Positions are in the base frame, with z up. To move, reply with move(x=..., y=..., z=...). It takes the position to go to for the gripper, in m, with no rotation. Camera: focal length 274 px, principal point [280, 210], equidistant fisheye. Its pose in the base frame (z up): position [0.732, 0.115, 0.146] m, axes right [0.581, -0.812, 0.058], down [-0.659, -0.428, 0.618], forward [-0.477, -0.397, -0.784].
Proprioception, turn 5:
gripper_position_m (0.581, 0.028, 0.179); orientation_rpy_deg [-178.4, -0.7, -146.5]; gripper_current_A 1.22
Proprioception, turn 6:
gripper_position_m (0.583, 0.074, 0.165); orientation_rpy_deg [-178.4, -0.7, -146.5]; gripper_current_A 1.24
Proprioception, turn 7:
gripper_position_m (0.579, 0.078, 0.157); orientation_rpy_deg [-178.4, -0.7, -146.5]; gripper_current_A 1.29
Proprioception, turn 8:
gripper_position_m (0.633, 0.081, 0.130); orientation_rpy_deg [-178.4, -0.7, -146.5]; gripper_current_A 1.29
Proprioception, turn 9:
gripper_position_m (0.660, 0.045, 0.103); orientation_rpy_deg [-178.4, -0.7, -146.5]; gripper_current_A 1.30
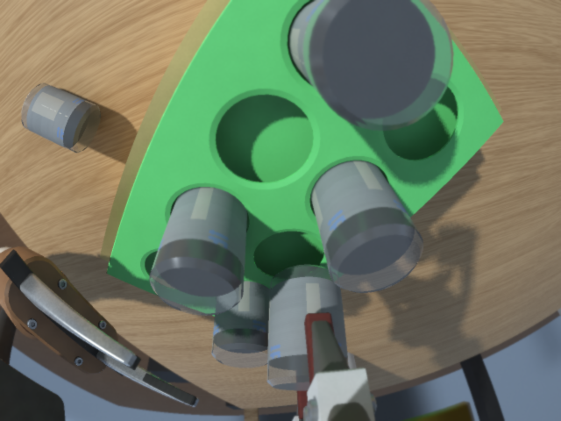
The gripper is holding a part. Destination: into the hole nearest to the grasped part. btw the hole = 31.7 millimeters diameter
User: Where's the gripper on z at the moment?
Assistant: 0.103 m
